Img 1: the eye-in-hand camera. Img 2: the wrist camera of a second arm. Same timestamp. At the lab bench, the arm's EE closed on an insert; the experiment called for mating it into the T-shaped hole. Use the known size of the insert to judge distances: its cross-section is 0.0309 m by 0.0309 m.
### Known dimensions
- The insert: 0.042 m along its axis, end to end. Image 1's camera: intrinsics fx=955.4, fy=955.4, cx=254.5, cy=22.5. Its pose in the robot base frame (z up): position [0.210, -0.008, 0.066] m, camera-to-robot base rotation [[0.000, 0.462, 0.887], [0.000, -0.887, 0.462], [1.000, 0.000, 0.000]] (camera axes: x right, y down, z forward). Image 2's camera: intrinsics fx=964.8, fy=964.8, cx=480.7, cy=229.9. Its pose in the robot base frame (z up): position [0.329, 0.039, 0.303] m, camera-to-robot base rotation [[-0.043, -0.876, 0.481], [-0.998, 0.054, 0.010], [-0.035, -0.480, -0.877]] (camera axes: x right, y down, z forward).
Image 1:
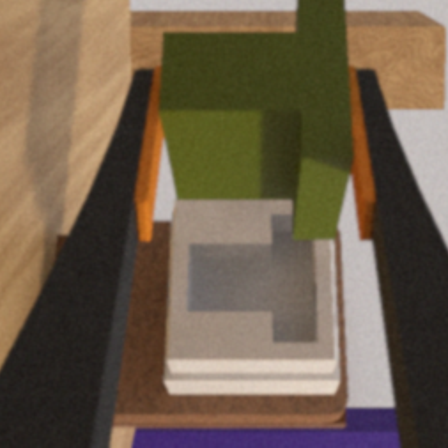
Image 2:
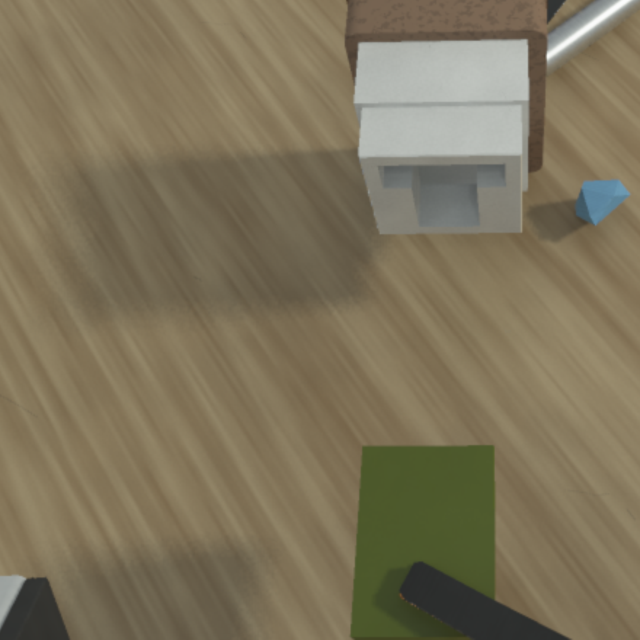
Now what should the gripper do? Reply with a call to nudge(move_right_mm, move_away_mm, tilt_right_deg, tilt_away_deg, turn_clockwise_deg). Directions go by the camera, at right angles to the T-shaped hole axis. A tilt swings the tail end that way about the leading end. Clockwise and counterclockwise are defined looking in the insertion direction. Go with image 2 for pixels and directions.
nudge(1.2, 0.7, 0, 0, 0)
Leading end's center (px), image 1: (254, 165)
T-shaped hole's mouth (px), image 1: (252, 276)
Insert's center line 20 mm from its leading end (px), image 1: (254, 124)
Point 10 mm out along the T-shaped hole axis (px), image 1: (251, 266)
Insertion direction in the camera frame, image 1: [0.00, 0.51, 0.86]
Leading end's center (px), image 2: (433, 463)
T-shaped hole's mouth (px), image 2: (445, 197)
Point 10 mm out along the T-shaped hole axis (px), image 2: (444, 228)
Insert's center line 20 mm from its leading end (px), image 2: (430, 546)
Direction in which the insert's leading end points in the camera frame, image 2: [0.00, -0.88, 0.48]
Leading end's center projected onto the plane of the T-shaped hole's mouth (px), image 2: (441, 196)
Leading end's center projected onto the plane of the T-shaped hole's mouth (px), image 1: (255, 272)
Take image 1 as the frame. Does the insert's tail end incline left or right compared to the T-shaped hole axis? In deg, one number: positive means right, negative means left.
0
